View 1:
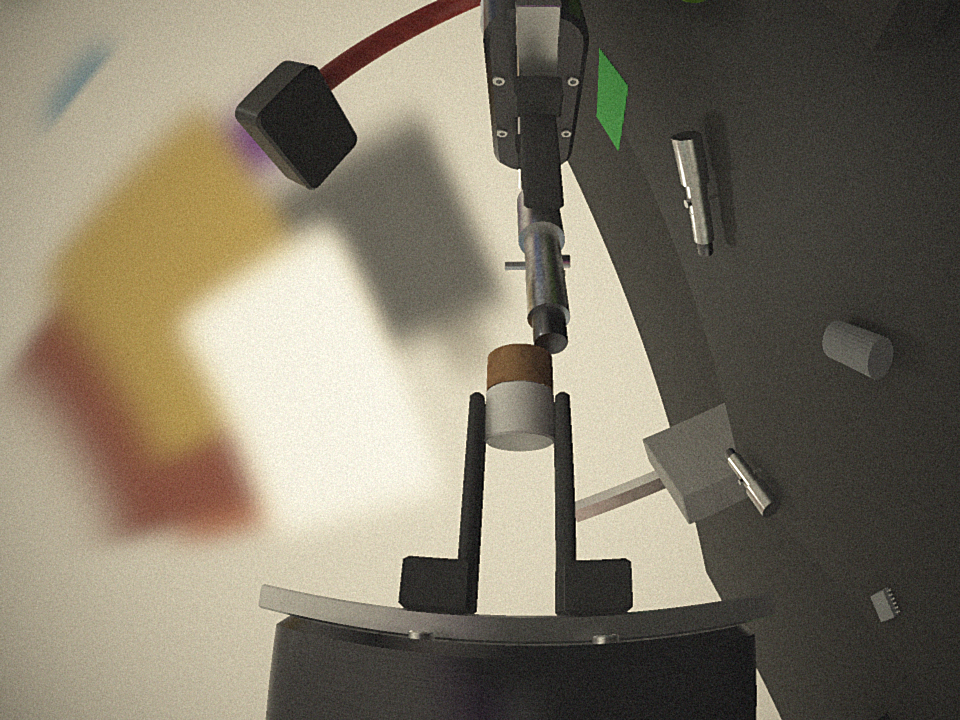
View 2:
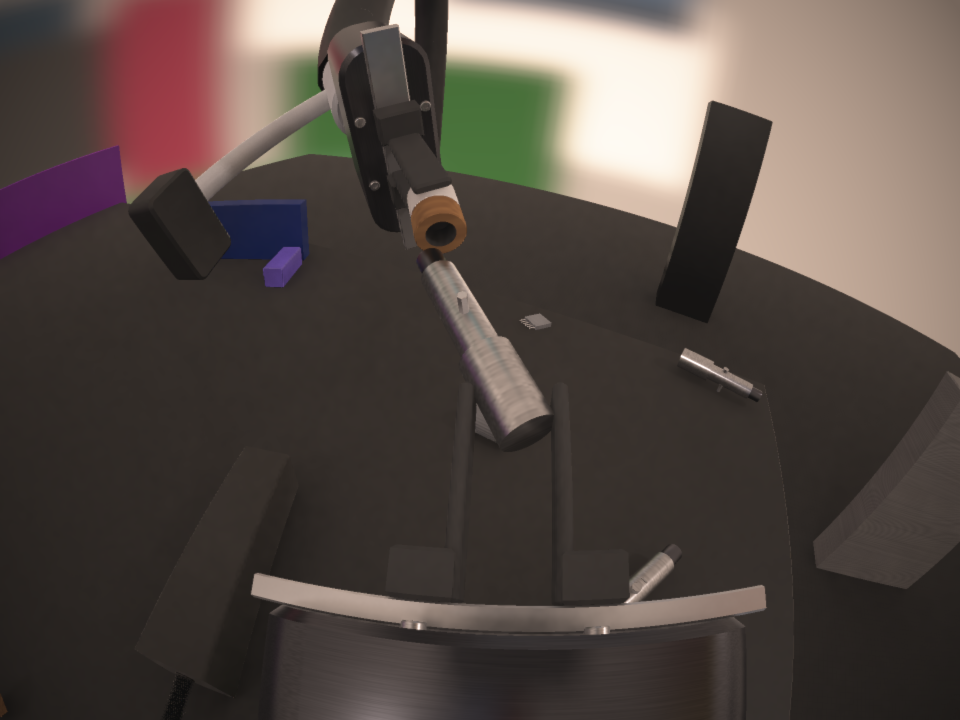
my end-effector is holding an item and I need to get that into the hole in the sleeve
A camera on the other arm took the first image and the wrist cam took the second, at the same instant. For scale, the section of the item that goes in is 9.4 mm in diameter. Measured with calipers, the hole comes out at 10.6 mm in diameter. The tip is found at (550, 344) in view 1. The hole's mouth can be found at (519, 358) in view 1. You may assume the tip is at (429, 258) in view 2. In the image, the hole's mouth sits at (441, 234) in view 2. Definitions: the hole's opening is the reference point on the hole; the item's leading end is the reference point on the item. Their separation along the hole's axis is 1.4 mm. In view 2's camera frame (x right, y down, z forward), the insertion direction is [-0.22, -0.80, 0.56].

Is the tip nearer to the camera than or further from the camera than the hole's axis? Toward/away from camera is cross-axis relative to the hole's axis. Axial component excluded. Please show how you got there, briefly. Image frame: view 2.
View 2: tip at (429, 258), hole at (441, 234)
View 1: tip at (550, 344), hole at (519, 358)
Let g be the gap along the axis, d the offset away from view 2's camera, and s the offset to the right in view 2
s ≈ -5.8 mm
In view 2 it looks 7.0 mm out along the axis: 0.62 g + 0.78 d + 0.03 s = 7.0
In view 1 it looks 3.8 mm out along the axis: 0.89 g - 0.02 d - 0.45 s = 3.8
Solving: g = 1.5 mm, d = 8.0 mm
Answer: Further

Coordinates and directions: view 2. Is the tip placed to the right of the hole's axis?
No
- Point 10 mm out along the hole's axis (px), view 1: (519, 327)
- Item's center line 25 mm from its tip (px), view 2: (456, 306)
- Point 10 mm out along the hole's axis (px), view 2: (446, 253)
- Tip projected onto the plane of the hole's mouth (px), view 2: (428, 255)
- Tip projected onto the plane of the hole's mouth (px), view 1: (551, 348)

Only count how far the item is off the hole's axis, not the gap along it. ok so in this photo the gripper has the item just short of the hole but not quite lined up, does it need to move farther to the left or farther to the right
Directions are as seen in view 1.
farther to the left
